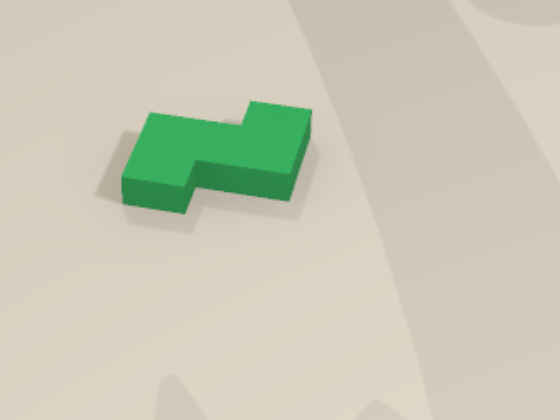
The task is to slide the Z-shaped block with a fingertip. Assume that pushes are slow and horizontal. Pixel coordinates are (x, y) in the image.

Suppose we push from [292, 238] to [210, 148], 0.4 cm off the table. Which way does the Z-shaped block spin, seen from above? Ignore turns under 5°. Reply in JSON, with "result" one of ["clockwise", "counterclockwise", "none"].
{"result": "counterclockwise"}
